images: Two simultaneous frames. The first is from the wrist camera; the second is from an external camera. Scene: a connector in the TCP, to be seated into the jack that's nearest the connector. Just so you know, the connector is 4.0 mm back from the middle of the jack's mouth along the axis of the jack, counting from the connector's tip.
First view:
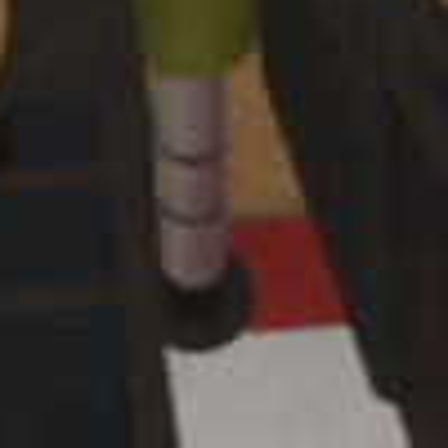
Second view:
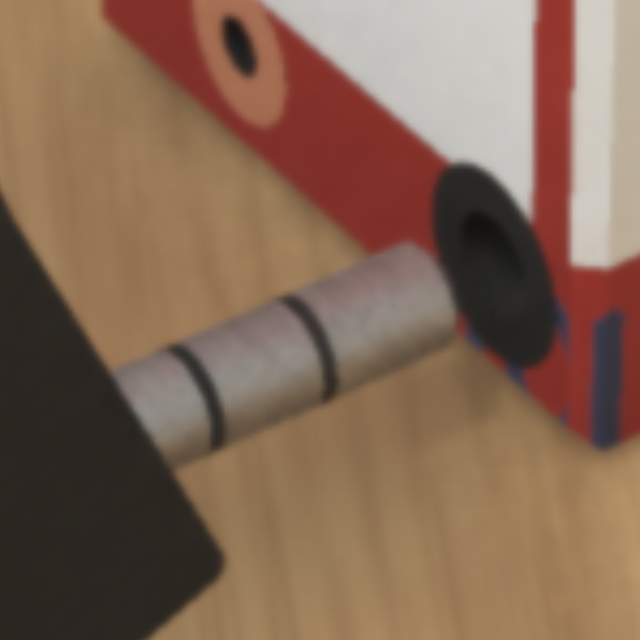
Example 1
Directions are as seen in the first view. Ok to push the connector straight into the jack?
Yes. It's lined up and straight, so push it straight in.
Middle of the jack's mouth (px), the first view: (192, 291)
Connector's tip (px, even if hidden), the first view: (192, 262)
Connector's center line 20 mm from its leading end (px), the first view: (191, 107)
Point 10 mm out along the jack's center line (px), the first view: (192, 217)
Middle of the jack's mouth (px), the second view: (493, 265)
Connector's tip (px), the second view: (437, 290)
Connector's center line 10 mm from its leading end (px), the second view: (291, 355)
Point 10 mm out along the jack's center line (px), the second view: (349, 329)
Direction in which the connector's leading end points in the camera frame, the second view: [0.81, -0.45, 0.37]
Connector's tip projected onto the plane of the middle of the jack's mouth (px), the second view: (493, 265)
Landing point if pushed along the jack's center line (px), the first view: (192, 291)
